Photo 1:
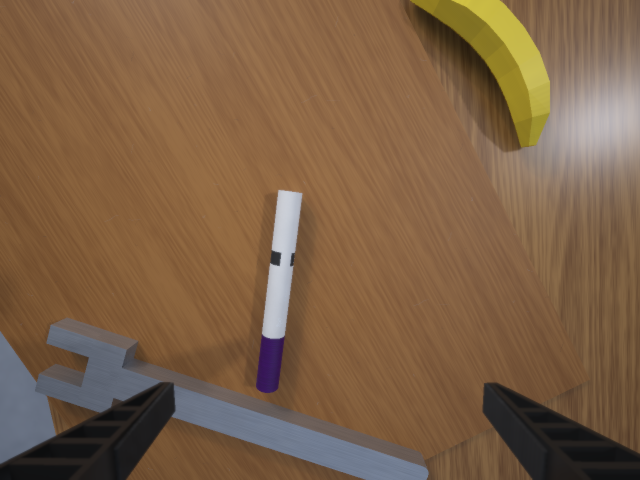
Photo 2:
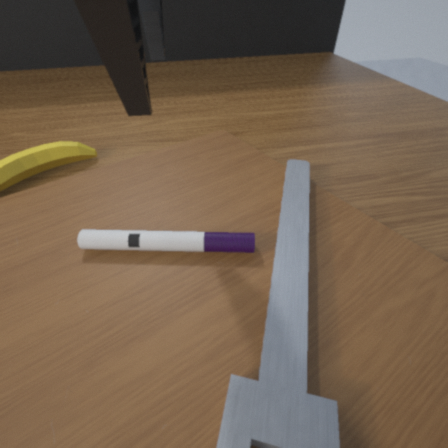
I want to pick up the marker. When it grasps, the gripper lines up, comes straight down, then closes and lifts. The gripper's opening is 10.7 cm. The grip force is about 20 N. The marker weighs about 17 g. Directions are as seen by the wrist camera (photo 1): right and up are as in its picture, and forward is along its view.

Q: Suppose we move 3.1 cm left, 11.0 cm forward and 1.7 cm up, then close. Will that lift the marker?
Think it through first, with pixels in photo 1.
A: Open fingertips: (203, 294) and (356, 293)
Their height above the table: 0.7 cm
Way in: clear.
The fingers overlap it by 0.9 cm from their tips.
Width at the pads: 1.7 cm
Once gripped, the pads press on it head-on.
Weight: about 17 g
Center of mass: (278, 293), 0.1 cm horizontally from the middle of where it's gripped
The pads can hold that.
Answer: Yes.
